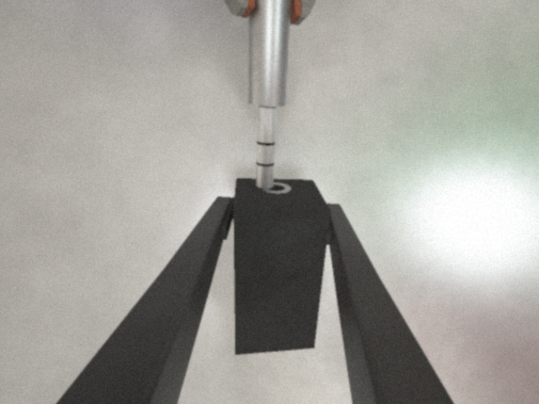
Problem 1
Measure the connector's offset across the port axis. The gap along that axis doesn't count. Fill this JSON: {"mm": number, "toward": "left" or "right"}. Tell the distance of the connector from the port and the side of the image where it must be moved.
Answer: {"mm": 4.2, "toward": "right"}
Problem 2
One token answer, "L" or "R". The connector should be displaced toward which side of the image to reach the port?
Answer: R
